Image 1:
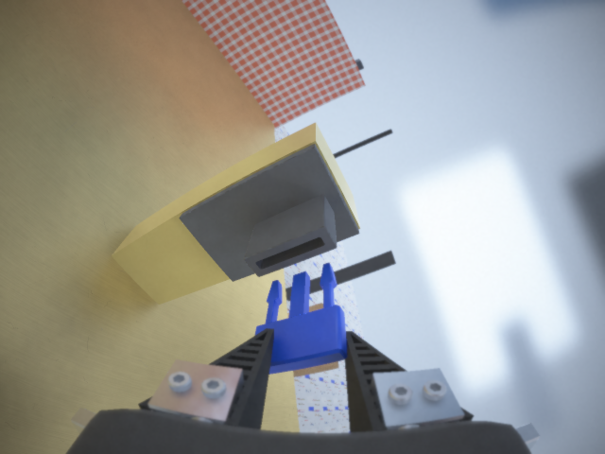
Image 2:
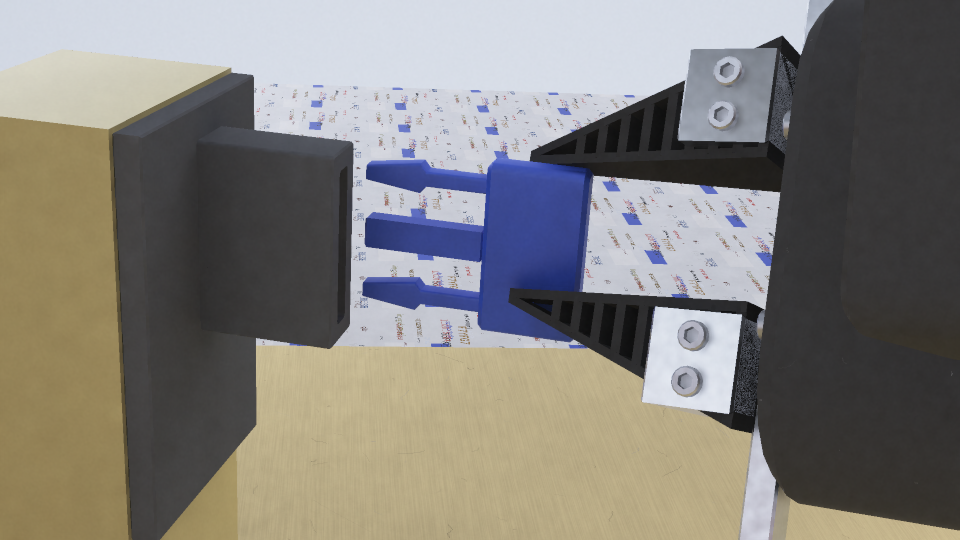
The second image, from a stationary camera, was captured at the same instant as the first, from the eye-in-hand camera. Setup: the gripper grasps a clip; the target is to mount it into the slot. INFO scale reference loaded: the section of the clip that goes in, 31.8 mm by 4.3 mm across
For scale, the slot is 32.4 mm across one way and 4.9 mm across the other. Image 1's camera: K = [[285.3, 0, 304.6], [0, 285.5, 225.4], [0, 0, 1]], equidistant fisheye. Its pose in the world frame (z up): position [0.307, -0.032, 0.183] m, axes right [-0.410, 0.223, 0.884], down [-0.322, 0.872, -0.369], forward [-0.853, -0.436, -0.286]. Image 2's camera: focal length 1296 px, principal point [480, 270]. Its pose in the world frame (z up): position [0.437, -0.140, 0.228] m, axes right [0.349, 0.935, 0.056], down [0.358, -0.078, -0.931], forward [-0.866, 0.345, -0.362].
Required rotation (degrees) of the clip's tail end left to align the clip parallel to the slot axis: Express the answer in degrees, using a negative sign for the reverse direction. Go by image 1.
0

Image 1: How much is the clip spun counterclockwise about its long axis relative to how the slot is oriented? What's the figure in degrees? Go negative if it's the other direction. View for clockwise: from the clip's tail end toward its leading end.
-1

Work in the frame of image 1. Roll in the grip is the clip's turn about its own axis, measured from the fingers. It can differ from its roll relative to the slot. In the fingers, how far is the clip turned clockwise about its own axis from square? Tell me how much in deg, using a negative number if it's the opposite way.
-27

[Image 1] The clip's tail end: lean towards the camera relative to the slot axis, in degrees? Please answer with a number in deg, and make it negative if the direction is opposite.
0

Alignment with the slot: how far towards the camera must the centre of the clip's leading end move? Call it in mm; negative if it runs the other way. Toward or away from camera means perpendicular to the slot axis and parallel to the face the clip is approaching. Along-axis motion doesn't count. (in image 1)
10.5

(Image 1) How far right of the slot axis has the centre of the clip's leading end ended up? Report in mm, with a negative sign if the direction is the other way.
6.5
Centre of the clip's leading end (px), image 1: [301, 275]
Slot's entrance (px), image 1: [288, 254]
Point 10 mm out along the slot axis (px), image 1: [286, 269]
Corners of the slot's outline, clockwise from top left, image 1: [254, 262], [320, 236], [325, 245], [260, 269]
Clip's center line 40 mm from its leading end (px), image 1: [296, 352]
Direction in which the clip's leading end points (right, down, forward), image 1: [0.04, -0.55, 0.83]
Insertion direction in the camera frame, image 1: [0.04, -0.55, 0.83]
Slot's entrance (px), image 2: [342, 246]
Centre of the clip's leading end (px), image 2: [367, 229]
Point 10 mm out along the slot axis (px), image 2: [390, 252]
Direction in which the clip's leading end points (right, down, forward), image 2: [-0.97, -0.13, 0.19]
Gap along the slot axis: 1.3 mm
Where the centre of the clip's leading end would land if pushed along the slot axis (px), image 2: [361, 228]
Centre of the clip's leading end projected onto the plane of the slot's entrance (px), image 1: [301, 273]

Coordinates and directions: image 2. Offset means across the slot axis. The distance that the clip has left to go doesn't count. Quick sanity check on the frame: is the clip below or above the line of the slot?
Above

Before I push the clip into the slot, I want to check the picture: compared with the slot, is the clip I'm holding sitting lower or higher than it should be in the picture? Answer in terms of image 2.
higher
